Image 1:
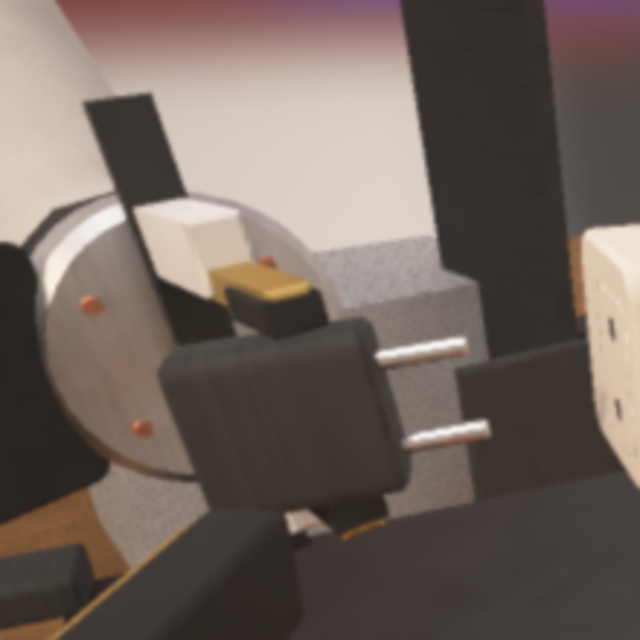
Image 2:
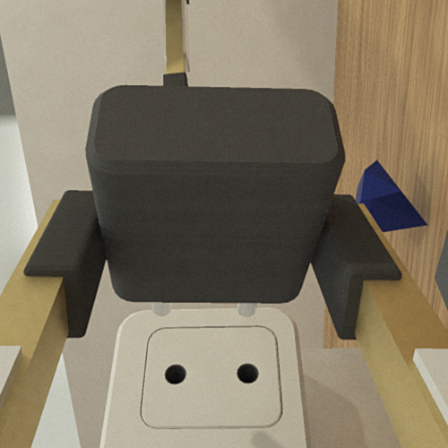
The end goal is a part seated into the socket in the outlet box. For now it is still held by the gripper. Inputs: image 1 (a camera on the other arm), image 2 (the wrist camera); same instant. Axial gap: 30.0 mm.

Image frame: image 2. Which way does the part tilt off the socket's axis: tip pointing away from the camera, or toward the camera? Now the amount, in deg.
Away, 7.8 degrees
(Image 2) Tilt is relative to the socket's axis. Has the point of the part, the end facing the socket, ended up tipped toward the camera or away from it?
Away from it
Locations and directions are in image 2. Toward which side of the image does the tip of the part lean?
Left
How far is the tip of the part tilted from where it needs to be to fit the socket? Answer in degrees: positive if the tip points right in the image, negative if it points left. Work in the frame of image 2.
-4.6°
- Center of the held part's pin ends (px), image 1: (478, 387)
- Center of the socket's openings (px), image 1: (615, 370)
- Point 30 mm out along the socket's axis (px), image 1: (478, 387)
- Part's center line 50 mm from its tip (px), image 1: (236, 431)
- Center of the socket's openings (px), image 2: (211, 373)
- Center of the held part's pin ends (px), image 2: (204, 308)
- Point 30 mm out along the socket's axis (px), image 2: (204, 308)
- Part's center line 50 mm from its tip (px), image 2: (213, 160)
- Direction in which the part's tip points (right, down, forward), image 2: [-0.03, 0.62, 0.78]
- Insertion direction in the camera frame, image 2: [0.06, 0.71, 0.70]
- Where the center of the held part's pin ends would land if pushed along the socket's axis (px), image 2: (211, 374)
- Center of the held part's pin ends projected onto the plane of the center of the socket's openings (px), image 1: (615, 370)
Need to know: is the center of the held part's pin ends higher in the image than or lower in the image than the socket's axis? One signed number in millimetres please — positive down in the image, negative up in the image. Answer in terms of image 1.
0
